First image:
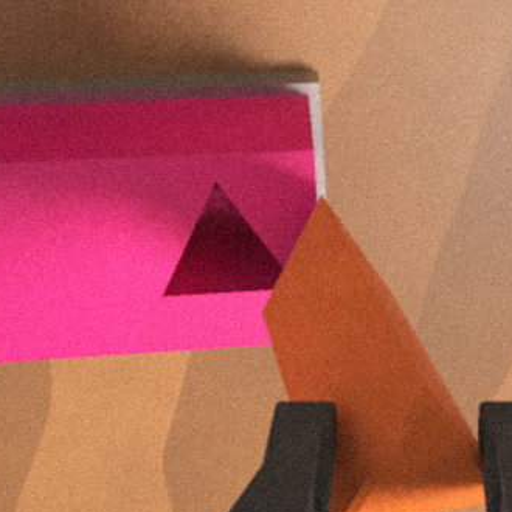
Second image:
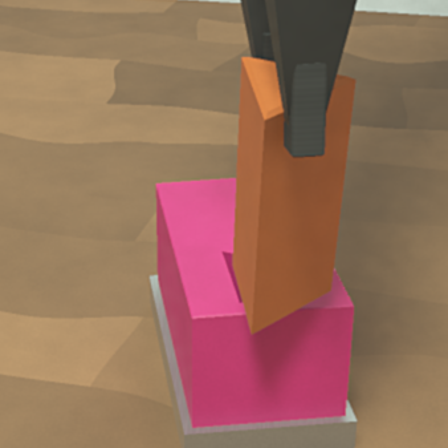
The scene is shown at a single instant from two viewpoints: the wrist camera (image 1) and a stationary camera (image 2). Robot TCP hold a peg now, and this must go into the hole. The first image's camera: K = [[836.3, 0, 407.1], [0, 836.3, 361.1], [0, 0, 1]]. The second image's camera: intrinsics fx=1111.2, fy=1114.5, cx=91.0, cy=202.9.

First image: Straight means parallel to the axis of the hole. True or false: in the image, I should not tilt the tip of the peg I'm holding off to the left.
True

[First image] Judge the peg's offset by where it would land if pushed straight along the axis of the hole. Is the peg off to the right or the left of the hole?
It's off to the right.

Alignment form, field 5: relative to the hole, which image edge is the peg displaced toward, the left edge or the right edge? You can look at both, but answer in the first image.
Right edge
